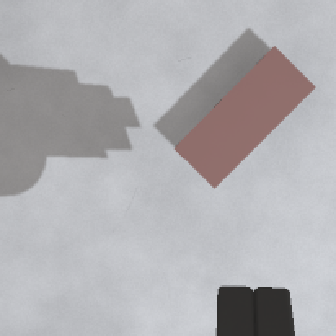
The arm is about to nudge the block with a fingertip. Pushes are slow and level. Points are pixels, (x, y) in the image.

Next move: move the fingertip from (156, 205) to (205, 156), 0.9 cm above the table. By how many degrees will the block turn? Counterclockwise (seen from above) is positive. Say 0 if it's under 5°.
0
